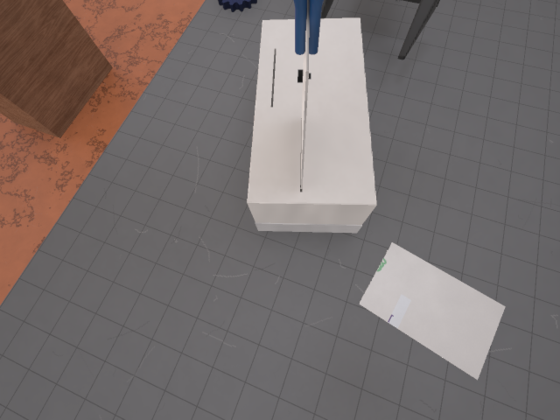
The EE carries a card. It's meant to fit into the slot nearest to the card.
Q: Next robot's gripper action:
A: It's lined up and straight, so push it straight in.
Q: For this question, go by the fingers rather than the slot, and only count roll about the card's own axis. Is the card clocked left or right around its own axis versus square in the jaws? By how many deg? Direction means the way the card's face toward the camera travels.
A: 0°
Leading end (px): (301, 149)
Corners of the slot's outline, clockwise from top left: (301, 119), (303, 119), (302, 190), (300, 190)
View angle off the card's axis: 33°
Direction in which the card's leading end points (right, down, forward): [0.05, 0.35, 0.94]
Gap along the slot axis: 4.0 mm
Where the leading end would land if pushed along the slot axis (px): (301, 153)
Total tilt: 0°
